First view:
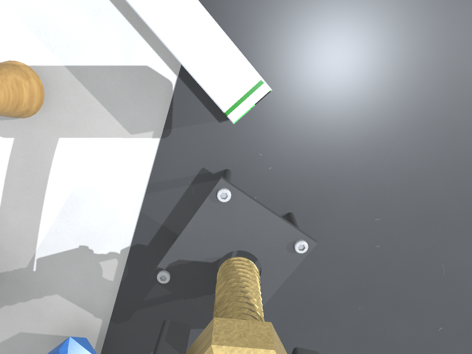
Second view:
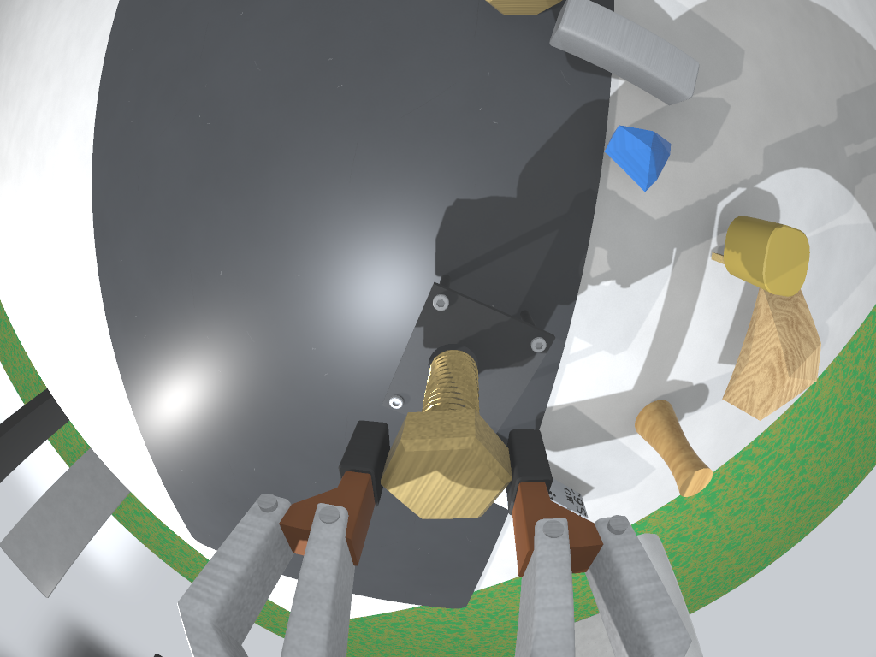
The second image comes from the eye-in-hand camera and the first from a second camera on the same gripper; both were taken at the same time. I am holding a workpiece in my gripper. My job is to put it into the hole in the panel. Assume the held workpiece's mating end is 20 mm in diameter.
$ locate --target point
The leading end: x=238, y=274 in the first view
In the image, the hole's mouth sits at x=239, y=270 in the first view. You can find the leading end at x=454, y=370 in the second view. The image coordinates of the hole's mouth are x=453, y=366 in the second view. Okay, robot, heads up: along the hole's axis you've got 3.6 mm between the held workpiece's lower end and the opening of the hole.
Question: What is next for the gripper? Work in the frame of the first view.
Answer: It's lined up and straight, so slide it straight in.
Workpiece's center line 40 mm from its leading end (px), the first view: x=238, y=335
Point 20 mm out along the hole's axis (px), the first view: x=239, y=295
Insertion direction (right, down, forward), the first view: [0.02, -0.28, 0.96]
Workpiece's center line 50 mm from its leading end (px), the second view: x=447, y=451
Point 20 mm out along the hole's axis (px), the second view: x=451, y=391
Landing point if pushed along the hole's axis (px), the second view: x=454, y=366
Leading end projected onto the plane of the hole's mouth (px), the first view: x=238, y=270
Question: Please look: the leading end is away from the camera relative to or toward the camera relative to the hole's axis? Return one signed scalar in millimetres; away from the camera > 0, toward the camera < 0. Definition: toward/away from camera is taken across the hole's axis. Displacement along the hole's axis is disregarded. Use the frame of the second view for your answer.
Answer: -0.2
